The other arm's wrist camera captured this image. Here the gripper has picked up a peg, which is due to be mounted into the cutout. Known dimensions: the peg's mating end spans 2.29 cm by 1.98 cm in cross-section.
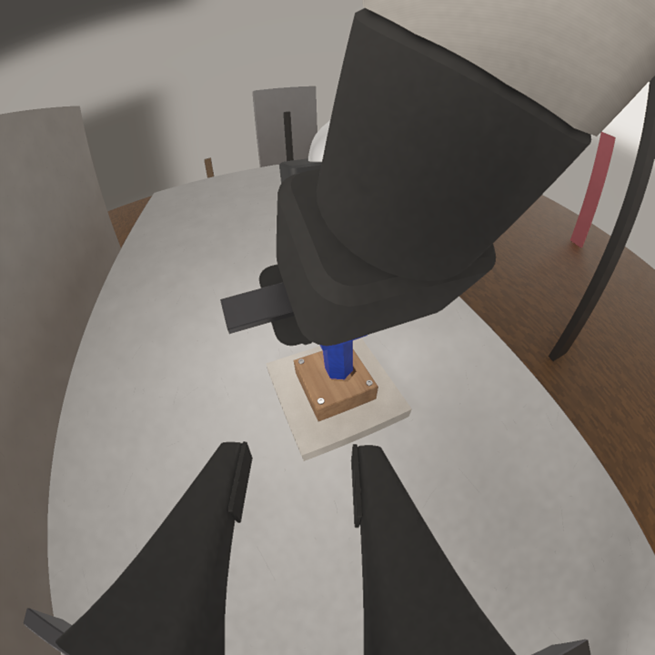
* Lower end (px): (338, 369)
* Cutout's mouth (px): (341, 370)
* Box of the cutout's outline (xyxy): [326, 359, 355, 381]
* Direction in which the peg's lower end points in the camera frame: [0.06, 0.70, 0.71]
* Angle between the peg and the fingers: 28.7°
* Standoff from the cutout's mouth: 3.7 mm
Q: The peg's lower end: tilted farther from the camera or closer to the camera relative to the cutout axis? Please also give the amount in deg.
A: 1.4° farther
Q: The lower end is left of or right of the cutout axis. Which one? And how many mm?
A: 1.9 mm left
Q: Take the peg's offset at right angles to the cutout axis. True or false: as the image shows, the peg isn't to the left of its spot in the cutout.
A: False
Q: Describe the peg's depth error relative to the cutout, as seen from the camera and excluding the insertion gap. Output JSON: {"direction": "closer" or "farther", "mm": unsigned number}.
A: {"direction": "closer", "mm": 2.1}
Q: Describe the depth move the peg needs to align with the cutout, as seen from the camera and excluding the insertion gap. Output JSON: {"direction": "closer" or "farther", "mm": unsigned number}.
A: {"direction": "farther", "mm": 2.1}
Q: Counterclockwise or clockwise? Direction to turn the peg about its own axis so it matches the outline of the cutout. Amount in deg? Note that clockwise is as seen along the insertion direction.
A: 1.5° counterclockwise
